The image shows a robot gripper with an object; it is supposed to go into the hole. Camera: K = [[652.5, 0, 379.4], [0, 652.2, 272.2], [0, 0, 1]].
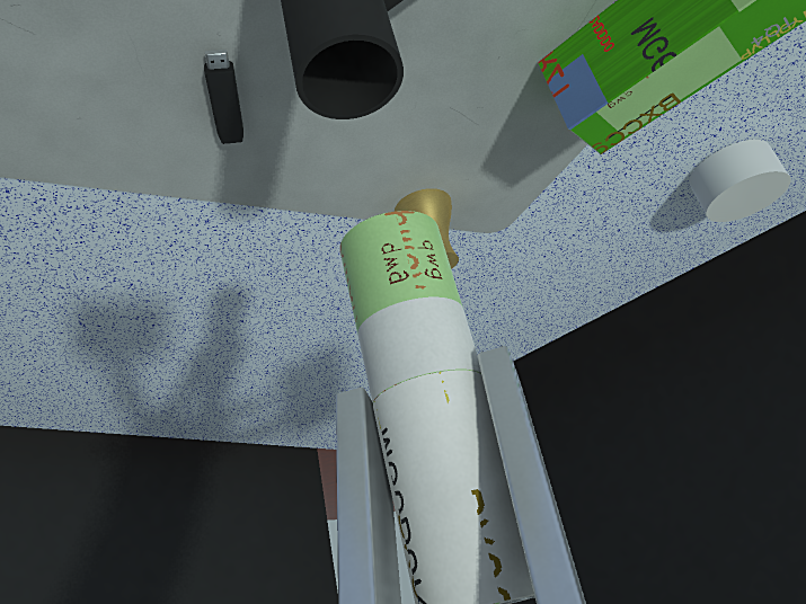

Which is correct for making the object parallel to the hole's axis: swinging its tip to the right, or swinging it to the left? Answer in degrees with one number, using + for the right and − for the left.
1

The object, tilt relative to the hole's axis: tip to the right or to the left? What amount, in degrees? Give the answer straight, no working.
1° left

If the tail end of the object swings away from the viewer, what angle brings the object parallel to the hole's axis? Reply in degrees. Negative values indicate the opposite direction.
-1

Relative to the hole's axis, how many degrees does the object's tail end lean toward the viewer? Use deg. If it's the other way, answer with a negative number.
-1
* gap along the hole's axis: 0.0433 m
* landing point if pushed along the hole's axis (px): x=353, y=92
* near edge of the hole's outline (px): x=341, y=42
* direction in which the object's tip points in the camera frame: [-0.21, -0.85, 0.48]
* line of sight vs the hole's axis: 43°
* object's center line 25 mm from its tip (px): x=417, y=348

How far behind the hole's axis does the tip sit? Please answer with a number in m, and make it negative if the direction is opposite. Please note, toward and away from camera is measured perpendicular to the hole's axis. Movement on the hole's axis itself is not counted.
0.0042
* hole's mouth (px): x=350, y=80
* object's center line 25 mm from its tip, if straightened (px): x=414, y=347
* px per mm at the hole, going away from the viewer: 3.2
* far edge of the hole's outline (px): x=358, y=113
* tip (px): x=388, y=239
